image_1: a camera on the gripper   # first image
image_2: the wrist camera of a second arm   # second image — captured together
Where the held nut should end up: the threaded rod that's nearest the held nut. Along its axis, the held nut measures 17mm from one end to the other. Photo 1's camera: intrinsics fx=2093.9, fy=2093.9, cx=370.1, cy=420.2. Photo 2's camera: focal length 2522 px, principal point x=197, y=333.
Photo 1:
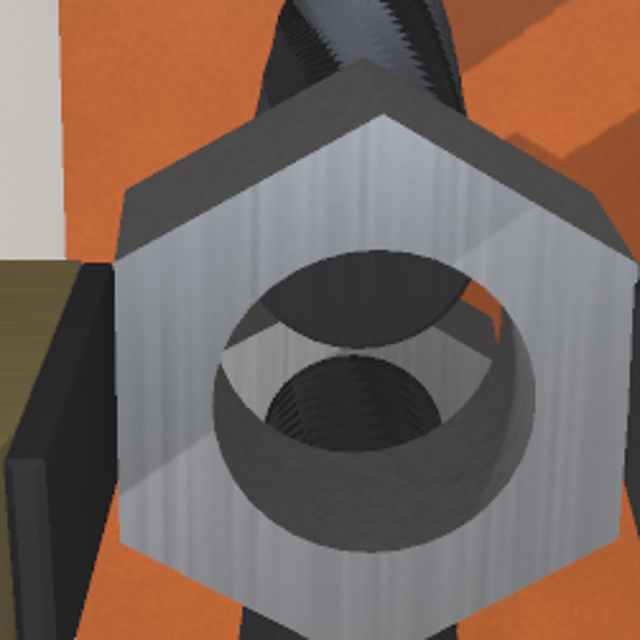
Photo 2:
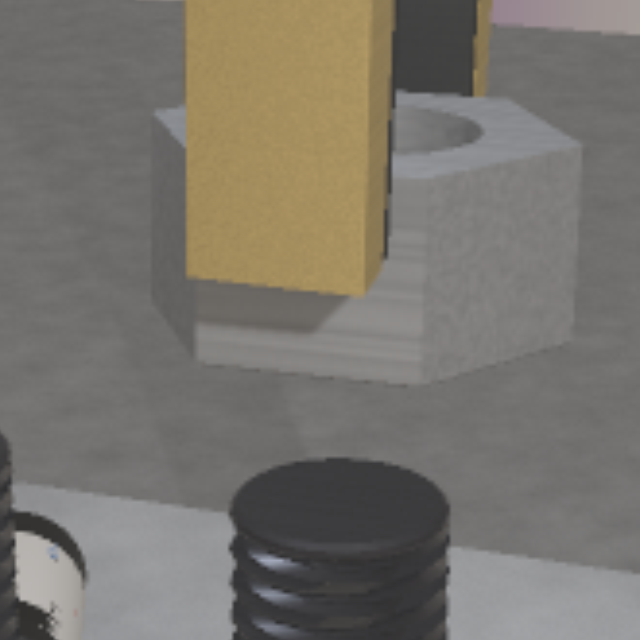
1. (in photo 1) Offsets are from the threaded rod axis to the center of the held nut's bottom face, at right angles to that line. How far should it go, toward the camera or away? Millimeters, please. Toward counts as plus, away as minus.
+1.3 mm

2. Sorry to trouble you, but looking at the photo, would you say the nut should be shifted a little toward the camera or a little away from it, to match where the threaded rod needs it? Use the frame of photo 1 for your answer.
toward

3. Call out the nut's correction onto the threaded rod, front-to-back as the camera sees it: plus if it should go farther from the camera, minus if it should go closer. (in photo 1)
-1.3 mm

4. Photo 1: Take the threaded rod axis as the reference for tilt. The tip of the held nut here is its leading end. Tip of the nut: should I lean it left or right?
Right.

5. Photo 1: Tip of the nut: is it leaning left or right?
Left.

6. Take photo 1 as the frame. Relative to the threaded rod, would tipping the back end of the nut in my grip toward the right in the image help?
No
